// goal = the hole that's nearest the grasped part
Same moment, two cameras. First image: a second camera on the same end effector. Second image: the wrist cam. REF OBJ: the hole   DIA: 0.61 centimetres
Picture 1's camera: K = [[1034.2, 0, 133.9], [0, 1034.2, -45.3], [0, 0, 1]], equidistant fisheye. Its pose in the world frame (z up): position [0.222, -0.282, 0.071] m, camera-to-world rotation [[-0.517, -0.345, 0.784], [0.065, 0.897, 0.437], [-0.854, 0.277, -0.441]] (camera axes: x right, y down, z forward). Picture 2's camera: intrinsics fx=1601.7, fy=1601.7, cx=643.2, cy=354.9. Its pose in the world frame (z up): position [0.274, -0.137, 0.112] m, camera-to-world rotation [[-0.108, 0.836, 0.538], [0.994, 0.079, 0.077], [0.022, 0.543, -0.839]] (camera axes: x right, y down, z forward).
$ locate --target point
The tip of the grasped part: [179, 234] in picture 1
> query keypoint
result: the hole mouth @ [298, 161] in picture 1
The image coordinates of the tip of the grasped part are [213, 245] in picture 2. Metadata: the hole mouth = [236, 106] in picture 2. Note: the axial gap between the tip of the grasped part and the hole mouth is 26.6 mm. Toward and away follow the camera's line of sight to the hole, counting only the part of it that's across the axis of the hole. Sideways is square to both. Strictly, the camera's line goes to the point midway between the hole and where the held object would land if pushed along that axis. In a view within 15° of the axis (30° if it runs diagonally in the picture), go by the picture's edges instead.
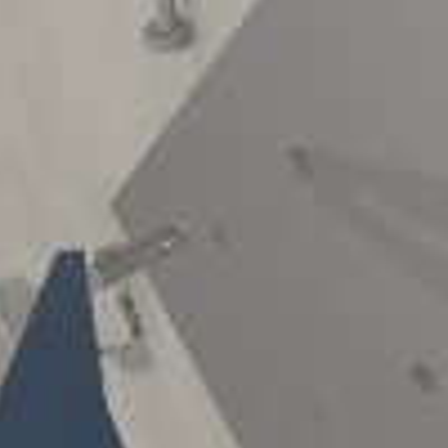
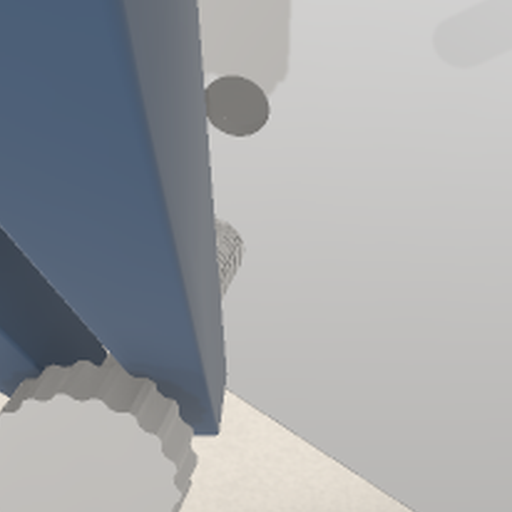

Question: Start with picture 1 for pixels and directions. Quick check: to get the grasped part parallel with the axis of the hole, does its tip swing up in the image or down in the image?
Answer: Down

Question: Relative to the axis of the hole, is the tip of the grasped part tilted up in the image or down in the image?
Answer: Up

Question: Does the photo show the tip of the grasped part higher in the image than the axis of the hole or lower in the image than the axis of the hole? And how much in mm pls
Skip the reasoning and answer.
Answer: Lower, 2.6 mm

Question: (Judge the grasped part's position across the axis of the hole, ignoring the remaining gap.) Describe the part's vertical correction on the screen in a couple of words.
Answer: Move it up

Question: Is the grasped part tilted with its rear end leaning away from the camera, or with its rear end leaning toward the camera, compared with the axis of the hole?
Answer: Toward

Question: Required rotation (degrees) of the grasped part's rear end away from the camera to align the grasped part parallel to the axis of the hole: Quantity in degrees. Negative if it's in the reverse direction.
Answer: 4

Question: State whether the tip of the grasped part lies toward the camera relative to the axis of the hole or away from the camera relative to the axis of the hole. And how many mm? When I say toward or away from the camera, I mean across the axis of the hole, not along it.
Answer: Away, 2.1 mm

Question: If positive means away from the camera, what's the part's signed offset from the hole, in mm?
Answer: +2.1 mm
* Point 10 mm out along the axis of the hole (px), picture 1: [255, 182]
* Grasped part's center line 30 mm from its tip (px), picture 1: [30, 307]
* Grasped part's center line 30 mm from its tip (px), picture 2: [98, 447]
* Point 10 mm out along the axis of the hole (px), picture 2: [213, 153]
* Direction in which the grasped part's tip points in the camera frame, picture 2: [0.00, -0.47, 0.88]
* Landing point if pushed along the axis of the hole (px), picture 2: [272, 105]
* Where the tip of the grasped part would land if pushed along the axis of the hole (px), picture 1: [299, 177]
